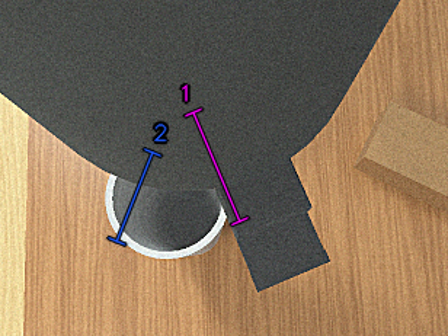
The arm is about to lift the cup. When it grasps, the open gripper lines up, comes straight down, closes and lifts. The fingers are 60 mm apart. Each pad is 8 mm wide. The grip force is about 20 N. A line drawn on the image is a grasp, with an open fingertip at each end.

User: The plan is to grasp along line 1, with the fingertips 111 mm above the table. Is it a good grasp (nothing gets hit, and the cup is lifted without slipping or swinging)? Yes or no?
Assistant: No
